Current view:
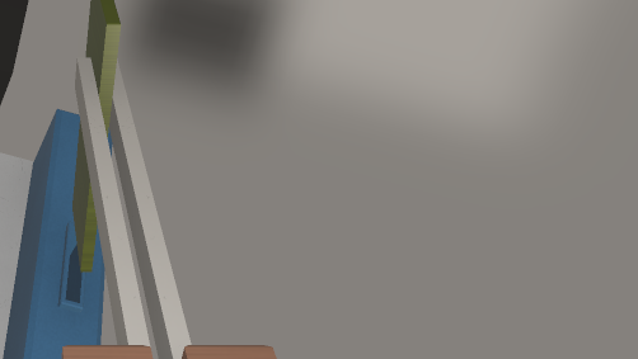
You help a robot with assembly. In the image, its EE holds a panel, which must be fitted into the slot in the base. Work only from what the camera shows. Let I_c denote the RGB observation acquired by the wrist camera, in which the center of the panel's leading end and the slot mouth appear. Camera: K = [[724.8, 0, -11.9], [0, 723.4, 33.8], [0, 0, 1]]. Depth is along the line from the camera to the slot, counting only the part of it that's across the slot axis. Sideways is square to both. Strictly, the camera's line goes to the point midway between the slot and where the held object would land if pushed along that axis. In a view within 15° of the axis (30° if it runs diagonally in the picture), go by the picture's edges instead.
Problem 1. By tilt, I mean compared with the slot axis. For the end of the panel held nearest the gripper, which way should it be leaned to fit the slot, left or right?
right

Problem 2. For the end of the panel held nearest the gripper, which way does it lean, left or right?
left

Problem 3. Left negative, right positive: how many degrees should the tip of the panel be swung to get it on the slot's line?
-16°

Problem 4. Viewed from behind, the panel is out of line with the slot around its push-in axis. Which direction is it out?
Counterclockwise

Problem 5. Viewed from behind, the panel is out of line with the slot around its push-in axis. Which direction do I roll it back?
Clockwise

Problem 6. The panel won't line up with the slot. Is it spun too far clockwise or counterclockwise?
It's spun 9° too far counterclockwise.

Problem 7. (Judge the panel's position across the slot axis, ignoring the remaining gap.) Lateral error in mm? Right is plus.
-2 mm

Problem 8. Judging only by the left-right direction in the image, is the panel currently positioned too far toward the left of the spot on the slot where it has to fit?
Yes

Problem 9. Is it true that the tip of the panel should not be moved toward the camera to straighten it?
Yes

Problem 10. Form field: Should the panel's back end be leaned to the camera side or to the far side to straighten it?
The back end should be leaned 4° to the camera side.

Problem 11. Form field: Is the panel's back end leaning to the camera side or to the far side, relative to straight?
The back end leans 4° to the far side.
